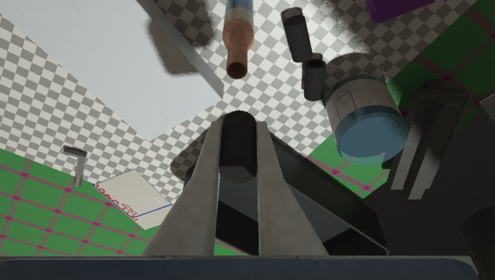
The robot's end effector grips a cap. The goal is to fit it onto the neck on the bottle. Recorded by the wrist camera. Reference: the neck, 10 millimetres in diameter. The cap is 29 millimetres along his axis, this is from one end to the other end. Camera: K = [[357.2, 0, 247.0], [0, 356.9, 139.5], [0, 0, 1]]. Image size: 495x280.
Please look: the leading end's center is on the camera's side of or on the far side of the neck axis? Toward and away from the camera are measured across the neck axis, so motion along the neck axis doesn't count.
far side

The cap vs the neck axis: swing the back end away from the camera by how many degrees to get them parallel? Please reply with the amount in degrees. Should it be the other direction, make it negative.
1

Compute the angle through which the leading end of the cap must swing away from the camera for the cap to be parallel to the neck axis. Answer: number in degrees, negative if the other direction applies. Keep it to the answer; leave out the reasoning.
-1

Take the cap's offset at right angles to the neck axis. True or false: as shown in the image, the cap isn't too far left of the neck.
True

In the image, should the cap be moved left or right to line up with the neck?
Left
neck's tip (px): (236, 70)
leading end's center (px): (239, 123)
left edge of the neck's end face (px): (226, 69)
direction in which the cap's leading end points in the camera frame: [0.00, -0.65, 0.76]
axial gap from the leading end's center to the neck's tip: 23.2 mm
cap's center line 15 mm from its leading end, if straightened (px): (238, 146)
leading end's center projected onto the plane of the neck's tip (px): (240, 94)
